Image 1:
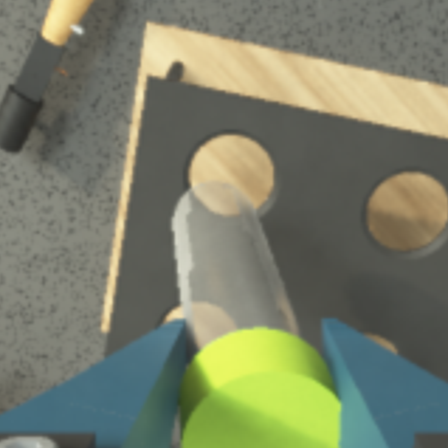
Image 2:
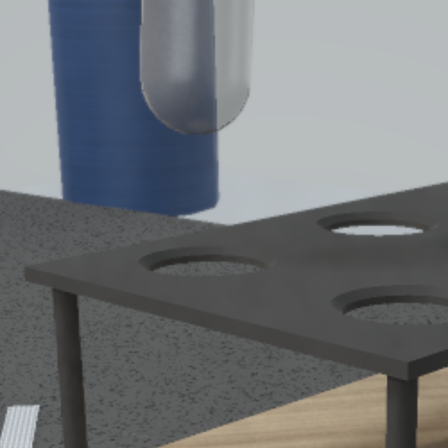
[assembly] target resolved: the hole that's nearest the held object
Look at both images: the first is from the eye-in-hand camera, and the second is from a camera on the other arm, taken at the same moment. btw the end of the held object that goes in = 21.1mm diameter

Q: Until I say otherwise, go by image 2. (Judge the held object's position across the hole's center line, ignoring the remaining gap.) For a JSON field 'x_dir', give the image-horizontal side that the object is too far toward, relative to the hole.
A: left

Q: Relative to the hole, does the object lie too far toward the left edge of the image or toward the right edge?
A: It lies too far toward the left edge.

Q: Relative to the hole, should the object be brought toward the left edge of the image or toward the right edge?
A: It should be brought toward the right edge.

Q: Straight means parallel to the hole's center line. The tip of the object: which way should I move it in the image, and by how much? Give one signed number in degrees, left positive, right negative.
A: -3°

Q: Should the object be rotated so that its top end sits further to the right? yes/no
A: no

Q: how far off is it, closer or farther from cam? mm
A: closer, 4.3 mm

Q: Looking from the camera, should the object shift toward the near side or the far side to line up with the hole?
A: Far side

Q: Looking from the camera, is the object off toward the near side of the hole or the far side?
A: Near side

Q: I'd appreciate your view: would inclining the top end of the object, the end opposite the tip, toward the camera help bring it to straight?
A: Yes
